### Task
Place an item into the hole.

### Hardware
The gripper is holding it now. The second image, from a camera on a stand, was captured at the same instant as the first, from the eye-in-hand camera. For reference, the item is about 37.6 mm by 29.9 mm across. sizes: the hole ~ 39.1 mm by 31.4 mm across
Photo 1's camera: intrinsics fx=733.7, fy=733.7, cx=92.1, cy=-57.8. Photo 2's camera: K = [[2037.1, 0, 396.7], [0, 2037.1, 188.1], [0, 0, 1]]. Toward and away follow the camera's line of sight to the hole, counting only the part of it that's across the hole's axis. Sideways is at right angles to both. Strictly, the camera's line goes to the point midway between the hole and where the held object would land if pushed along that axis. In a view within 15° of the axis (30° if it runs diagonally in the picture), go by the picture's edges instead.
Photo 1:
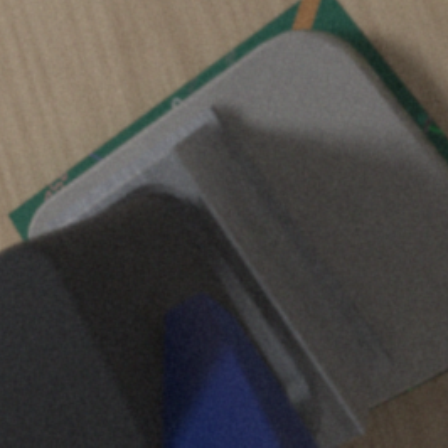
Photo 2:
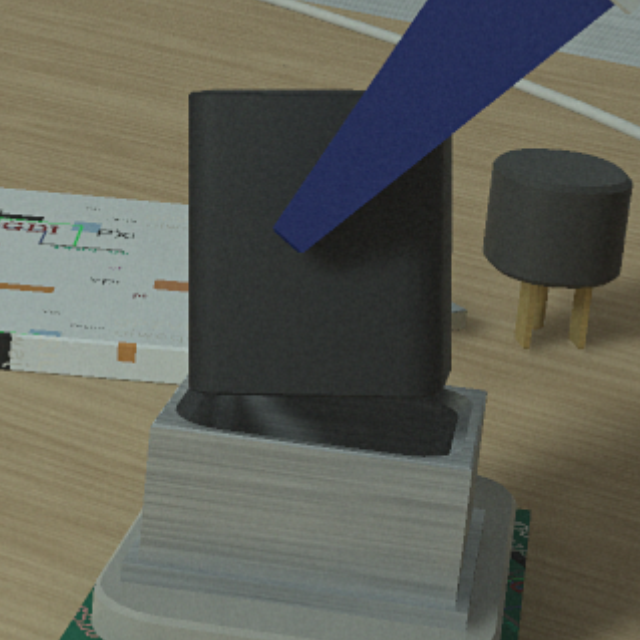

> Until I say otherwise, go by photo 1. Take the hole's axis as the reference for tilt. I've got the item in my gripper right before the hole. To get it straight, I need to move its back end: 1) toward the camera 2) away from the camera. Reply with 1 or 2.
2
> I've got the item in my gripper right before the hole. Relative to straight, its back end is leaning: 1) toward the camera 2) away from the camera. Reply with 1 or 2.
1
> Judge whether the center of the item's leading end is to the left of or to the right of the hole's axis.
left
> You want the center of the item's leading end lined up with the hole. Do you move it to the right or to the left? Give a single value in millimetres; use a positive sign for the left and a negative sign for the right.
-1
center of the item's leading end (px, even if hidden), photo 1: [151, 346]
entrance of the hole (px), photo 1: [164, 342]
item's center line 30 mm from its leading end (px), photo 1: [71, 423]
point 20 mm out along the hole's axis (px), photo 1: [114, 412]
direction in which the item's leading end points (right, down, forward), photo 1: [0.38, 0.20, 0.90]
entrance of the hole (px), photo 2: [328, 405]
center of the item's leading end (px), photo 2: [323, 380]
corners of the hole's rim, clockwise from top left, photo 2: [221, 360], [462, 393], [447, 456], [181, 419]
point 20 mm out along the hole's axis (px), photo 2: [342, 279]
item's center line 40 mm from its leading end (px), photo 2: [324, 118]
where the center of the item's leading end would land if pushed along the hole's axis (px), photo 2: [320, 404]
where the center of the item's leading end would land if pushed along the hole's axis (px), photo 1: [160, 334]
